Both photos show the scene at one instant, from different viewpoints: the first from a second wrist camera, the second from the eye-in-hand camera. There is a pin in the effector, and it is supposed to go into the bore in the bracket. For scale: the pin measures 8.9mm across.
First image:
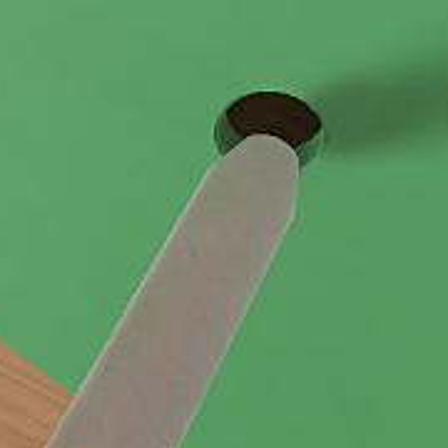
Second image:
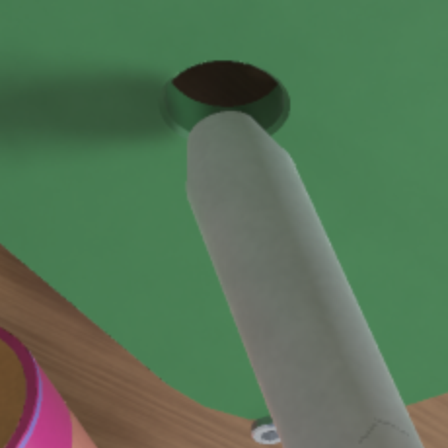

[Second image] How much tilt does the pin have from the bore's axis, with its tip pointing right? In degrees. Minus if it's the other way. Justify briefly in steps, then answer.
Tip at (222, 136)
20 mm back along its center line: (298, 316)
If it were straight, that would be at (224, 332)
The difference has a component of 73.6 px right
At about 13.8 px/mm, that's 73.6 / 13.8 = 5.3 mm
Its back end leans asin(5.3 / 20) = 15° that way, so its tip points left
=> -15
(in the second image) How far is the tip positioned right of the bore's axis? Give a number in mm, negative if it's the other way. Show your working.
Tip at (222, 136), bore at (225, 105)
Gap along the axis ≈ 3.7 mm
Pushed straight in, it lands at (222, 105)
Its miss has a component of 3.1 px left
Scale that way ≈ 12.13 px/mm
Offset = 3.1 / 12.13 = 0.3 mm
=> -0.3
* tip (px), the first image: (269, 158)
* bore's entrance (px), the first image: (270, 136)
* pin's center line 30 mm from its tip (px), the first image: (136, 403)
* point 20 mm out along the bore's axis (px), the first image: (246, 275)
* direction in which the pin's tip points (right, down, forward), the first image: [0.46, -0.66, 0.59]
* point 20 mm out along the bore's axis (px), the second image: (227, 292)
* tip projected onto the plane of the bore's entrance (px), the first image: (272, 136)
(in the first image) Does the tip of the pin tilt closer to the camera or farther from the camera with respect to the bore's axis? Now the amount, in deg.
closer, 8°
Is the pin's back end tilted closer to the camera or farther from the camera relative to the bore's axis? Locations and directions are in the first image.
farther
